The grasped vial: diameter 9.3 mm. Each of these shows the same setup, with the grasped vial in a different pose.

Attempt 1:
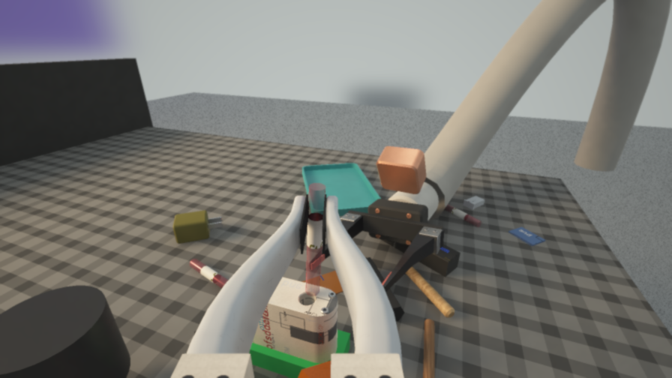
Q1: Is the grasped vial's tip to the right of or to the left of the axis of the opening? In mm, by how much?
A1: 3.6 mm right
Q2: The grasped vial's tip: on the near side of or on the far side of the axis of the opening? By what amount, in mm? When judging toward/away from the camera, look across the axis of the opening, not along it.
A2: 4.0 mm to the far side
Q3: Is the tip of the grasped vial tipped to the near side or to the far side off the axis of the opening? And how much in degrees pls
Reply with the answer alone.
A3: 2° to the far side

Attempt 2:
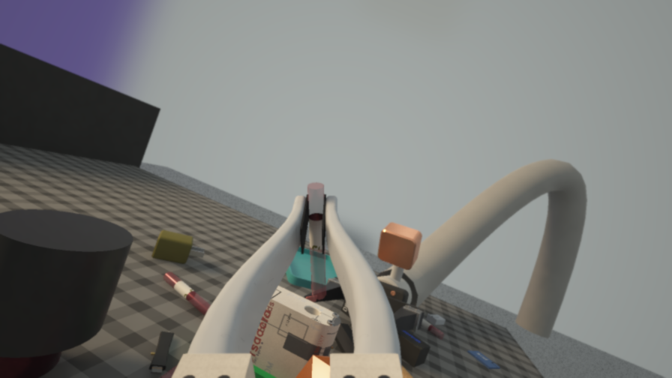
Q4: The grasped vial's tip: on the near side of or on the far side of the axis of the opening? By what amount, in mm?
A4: 2.7 mm to the near side
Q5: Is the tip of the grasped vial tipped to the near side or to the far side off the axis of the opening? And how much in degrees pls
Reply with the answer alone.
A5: 26° to the far side

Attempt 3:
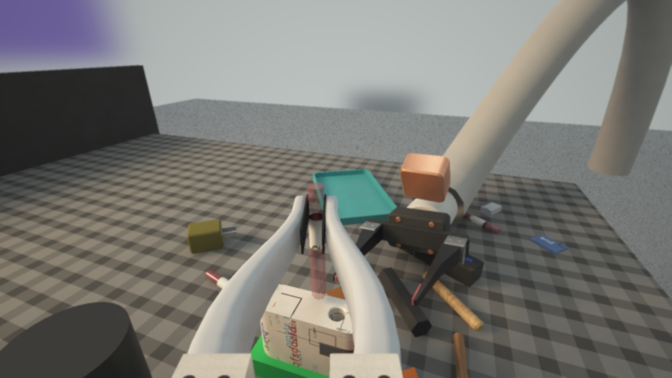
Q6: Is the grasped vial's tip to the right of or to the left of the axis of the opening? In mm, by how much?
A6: 11.7 mm left
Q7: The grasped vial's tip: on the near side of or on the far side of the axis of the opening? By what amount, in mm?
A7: 12.8 mm to the far side
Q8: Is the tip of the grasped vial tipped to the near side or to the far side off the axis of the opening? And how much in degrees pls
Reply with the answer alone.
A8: 0°

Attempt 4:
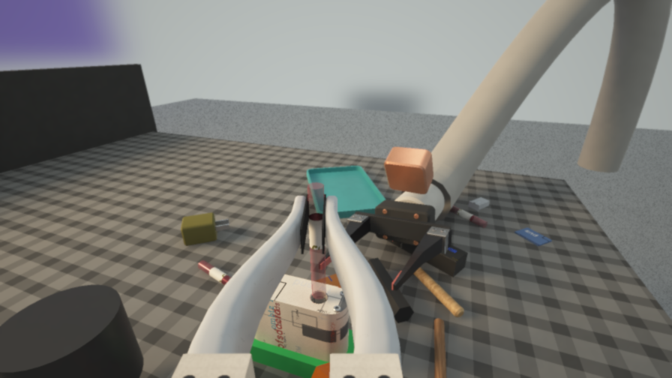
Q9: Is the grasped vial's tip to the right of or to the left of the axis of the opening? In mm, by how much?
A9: 0.0 mm
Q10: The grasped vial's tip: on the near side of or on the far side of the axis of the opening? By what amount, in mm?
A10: 0.0 mm
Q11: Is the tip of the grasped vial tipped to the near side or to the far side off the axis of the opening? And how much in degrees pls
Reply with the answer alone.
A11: 0°

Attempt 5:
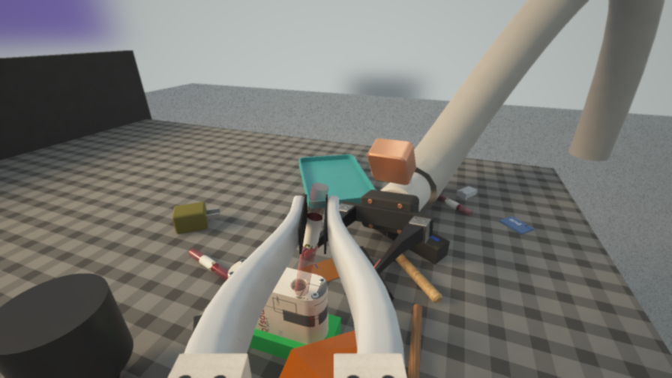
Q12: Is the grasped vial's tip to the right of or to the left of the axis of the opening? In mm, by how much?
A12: 1.3 mm right
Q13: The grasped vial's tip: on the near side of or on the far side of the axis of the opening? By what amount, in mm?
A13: 9.9 mm to the near side

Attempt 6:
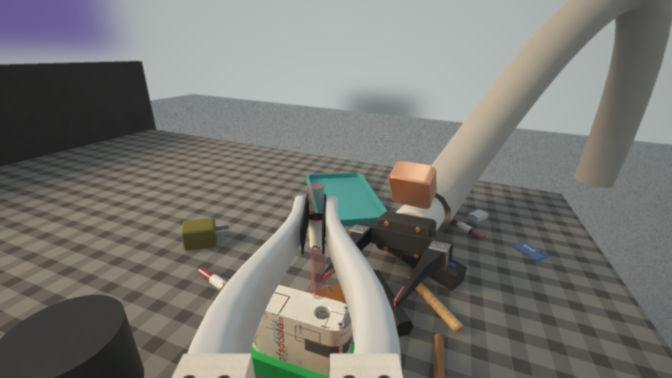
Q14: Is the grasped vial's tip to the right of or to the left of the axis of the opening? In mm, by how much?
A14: 2.7 mm left
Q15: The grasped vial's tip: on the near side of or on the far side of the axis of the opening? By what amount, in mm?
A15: 3.7 mm to the far side
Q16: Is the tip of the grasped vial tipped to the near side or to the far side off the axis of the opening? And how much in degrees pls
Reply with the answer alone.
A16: 0°

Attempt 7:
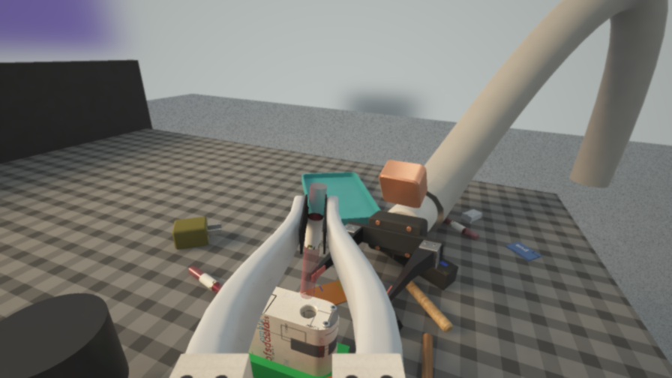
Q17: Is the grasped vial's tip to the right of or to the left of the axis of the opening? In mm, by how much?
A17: 1.2 mm left
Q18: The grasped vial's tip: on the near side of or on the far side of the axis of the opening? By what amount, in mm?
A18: 3.9 mm to the far side

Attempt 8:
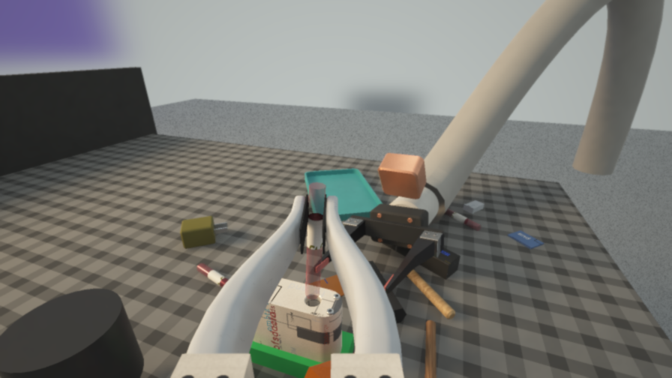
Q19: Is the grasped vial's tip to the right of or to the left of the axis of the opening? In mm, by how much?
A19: 0.4 mm left
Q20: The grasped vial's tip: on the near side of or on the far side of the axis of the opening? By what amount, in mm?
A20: 5.1 mm to the near side
